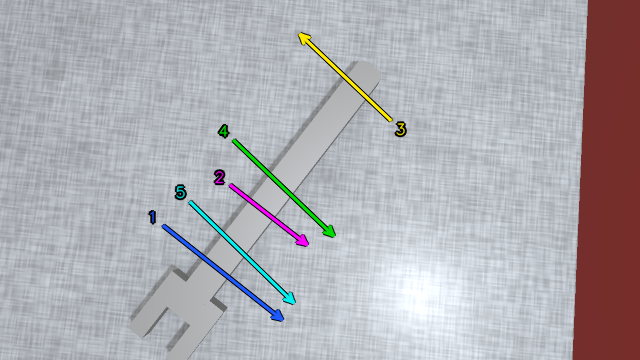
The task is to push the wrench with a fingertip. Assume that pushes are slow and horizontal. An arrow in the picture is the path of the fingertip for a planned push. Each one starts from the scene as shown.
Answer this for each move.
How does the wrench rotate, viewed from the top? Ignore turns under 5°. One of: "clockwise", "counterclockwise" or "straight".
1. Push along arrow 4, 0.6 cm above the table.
clockwise
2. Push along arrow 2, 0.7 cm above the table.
clockwise
